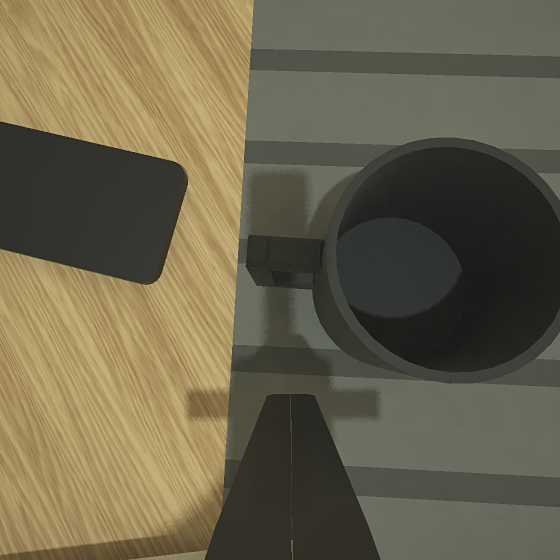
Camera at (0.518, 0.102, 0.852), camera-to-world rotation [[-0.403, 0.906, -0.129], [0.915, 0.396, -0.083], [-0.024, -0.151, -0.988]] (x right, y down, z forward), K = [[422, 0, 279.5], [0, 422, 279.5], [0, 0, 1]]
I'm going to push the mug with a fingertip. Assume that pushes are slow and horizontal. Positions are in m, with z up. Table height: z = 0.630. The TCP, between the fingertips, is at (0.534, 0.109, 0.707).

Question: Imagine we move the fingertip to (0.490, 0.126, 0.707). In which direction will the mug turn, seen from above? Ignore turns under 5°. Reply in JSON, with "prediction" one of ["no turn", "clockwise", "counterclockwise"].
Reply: {"prediction": "no turn"}

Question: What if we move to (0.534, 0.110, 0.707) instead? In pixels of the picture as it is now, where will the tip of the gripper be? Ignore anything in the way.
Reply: (291, 399)

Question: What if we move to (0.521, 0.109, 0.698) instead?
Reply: (305, 359)

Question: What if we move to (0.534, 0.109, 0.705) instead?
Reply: (290, 398)

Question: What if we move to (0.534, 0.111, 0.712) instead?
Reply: (295, 403)

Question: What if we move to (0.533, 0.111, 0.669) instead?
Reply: (295, 387)

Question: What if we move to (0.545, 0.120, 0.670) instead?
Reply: (305, 423)

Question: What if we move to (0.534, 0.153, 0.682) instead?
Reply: (396, 439)

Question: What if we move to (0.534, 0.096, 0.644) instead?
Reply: (264, 371)
